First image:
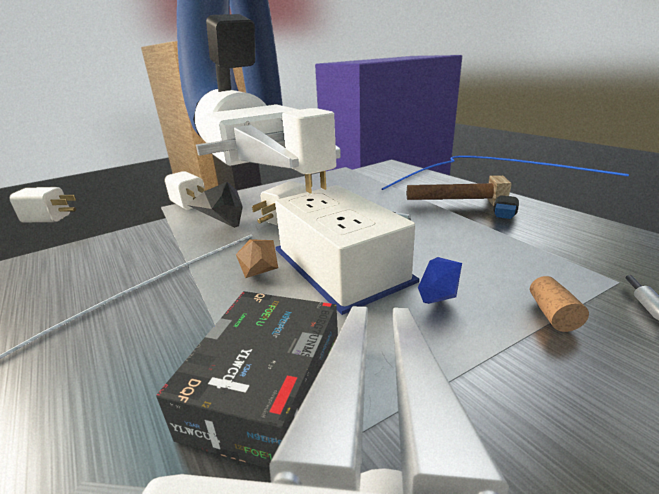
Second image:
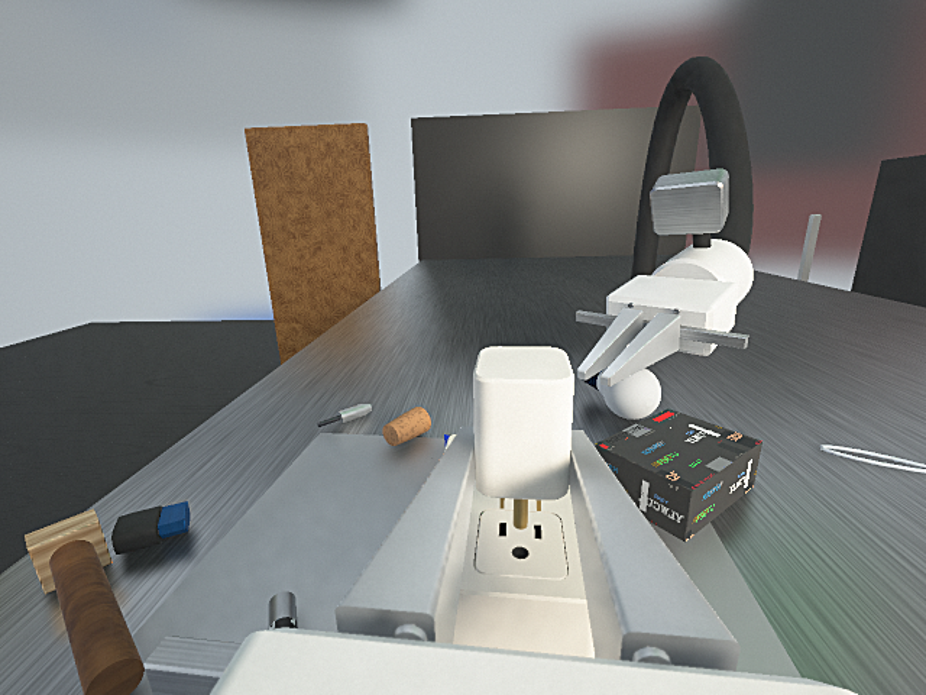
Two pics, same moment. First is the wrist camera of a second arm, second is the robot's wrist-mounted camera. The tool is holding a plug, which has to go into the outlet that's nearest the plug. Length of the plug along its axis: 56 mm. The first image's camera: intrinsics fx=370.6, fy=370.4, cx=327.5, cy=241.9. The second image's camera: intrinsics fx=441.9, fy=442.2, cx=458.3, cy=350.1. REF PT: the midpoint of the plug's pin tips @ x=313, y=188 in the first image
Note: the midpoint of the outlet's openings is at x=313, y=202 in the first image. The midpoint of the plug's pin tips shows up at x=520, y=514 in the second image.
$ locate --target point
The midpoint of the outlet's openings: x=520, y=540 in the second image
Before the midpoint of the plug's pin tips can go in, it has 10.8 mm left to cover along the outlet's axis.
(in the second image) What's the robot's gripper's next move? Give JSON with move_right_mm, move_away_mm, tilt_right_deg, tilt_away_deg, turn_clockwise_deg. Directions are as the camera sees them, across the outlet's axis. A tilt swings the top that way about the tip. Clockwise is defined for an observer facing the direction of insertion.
{"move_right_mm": 0.2, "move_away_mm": -0.2, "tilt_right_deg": 0, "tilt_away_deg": 0, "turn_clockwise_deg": 0}
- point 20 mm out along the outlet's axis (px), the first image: x=311, y=177
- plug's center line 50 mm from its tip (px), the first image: x=308, y=121
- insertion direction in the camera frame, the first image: [0.05, 0.88, 0.46]
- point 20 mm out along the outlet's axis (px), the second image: x=521, y=491
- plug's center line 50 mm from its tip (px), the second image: x=522, y=378
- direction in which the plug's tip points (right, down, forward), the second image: [0.03, 0.95, 0.30]
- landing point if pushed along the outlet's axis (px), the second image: x=519, y=540
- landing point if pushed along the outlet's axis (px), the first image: x=314, y=202
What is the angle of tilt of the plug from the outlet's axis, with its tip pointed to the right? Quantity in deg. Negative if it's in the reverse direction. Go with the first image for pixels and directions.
0
